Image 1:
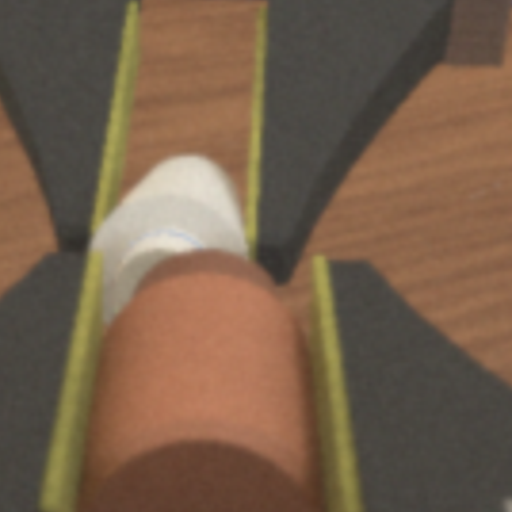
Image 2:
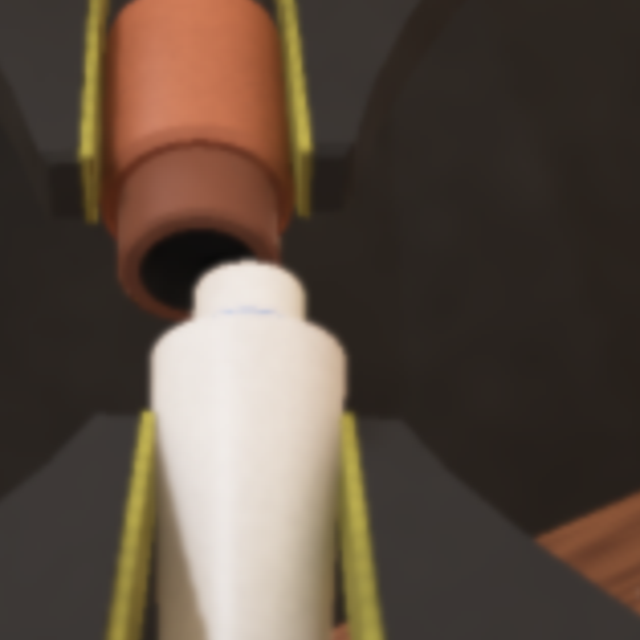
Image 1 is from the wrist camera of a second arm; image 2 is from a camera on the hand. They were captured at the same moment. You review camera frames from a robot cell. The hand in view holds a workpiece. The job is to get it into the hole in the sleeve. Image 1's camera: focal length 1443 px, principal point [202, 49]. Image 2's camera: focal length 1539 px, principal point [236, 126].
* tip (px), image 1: [160, 295]
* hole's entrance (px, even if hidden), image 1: [206, 316]
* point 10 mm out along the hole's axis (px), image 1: [207, 253]
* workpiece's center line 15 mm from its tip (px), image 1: [177, 241]
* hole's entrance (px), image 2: [199, 271]
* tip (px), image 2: [249, 292]
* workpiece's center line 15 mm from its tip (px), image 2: [246, 500]
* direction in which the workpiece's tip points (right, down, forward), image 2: [0.02, -0.78, 0.63]
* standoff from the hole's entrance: 2.4 mm
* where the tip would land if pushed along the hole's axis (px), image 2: [247, 266]
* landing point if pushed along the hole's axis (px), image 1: [159, 311]
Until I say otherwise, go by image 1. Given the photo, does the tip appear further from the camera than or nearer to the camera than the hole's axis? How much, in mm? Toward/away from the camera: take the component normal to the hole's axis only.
0.2 mm nearer
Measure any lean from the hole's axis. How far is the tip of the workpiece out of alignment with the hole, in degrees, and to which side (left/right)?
3 degrees, left
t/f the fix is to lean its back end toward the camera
true
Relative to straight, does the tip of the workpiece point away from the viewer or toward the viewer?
toward
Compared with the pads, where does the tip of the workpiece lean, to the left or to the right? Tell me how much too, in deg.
0°
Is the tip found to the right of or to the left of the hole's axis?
left
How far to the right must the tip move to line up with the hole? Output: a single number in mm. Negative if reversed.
3.3
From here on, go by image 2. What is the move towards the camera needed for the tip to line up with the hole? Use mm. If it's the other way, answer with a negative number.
-0.3
